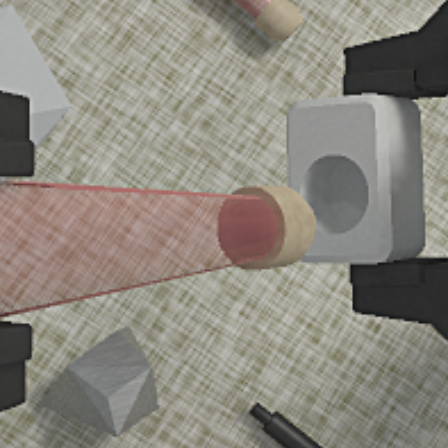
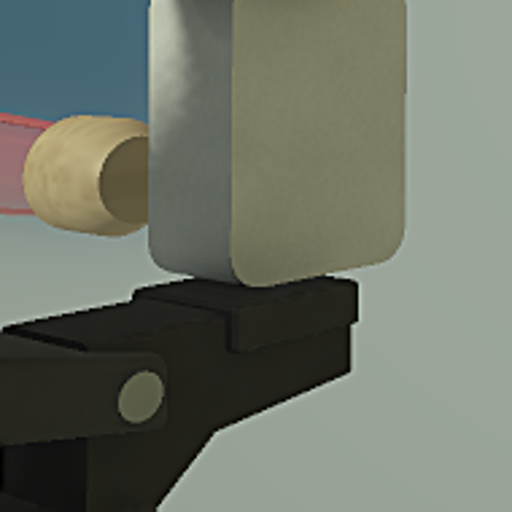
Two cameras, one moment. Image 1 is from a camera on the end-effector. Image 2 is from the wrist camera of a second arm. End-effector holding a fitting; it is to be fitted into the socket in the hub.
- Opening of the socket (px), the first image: (334, 194)
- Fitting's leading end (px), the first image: (291, 225)
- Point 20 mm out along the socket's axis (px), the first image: (277, 196)
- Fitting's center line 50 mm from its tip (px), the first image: (105, 239)
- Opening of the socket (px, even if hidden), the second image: (232, 142)
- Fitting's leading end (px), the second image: (139, 179)
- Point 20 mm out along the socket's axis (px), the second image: (133, 134)
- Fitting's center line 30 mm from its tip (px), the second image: (11, 165)
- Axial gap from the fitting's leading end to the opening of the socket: 17.1 mm
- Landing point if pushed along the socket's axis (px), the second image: (224, 189)
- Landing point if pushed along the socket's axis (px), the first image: (339, 221)

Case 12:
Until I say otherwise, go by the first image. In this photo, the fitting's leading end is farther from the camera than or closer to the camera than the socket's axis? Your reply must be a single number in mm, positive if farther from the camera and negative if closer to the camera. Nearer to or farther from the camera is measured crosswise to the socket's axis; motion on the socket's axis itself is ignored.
-0.8

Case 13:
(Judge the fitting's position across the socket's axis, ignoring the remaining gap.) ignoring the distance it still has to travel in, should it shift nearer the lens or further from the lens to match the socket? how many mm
further from the lens, 0.8 mm

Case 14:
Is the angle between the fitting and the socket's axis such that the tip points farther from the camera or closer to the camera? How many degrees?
0 degrees
